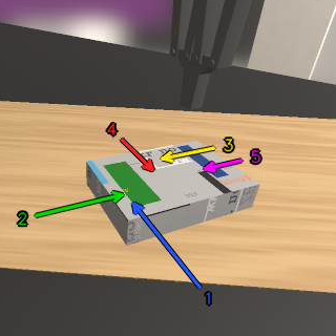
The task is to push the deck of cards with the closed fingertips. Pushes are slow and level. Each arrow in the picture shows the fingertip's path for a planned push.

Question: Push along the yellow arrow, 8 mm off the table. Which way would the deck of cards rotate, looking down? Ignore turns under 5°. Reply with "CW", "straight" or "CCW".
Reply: CCW

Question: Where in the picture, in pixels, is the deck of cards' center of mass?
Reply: [167, 183]

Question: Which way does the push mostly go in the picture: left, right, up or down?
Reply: left

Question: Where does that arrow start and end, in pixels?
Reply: From [213, 148] to [163, 158]
